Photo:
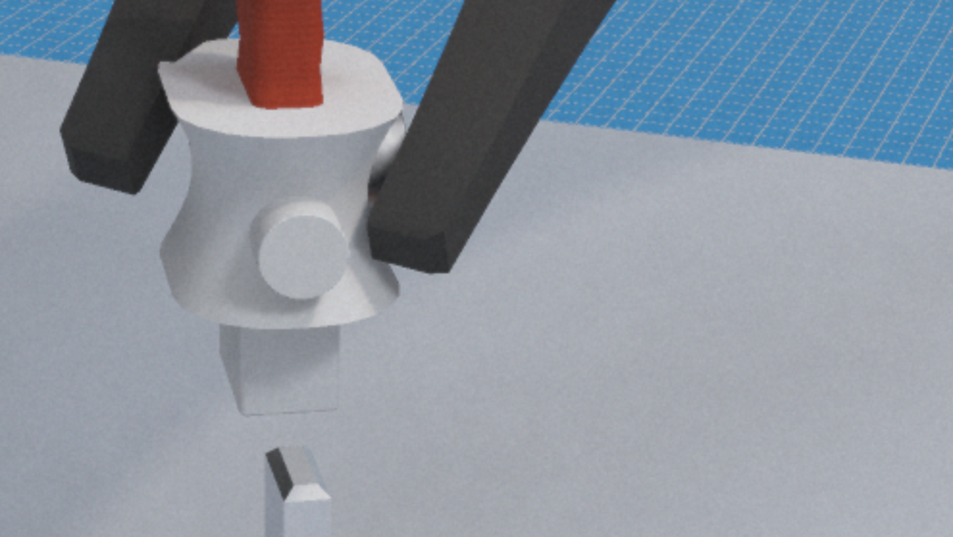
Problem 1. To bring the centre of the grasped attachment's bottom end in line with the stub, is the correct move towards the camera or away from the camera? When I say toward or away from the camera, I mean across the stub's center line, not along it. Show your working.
Leading end at (277, 381), stub at (297, 465)
Gap along the axis ≈ 9.4 mm
Pushed straight on, it lands at (277, 476)
Its miss has a component of 11.4 px towards the camera
Scale that way ≈ 4.62 px/mm
Offset = 11.4 / 4.62 = 2.5 mm
Answer: Away
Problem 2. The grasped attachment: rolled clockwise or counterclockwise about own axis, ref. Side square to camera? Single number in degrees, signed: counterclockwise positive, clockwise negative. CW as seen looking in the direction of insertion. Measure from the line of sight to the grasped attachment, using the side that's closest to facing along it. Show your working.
Across its leading end, its midline runs from (228, 384) to (326, 378)
Square to the camera, that would run from (228, 381) to (327, 380)
So it's rolled about 8° counterclockwise
Answer: 8
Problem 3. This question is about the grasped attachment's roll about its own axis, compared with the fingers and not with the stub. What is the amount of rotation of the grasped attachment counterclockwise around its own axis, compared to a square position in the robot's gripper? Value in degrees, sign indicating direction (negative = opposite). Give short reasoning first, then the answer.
Across its leading end, its midline runs from (228, 384) to (326, 378)
Square in the fingers, that would run from (232, 373) to (323, 388)
So it's rolled about 30° counterclockwise
Answer: 30
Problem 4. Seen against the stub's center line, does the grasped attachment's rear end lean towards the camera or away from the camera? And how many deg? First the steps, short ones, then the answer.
Leading end at (277, 381)
30 mm back along its center line: (279, 62)
If it were straight, that would be at (279, 62)
The difference has a component of 0.0 px towards the camera
At about 3.52 px/mm, that's 0.0 / 3.52 = 0.0 mm
Its rear end leans asin(0.0 / 30) = 0° that way
Answer: 0°
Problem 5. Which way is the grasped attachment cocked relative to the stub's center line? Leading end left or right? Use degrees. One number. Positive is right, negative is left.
0
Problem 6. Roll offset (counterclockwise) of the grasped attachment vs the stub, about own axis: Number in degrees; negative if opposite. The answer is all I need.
-1
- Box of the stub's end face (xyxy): [278, 445, 317, 485]
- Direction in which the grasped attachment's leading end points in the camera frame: [-0.04, 0.94, 0.33]
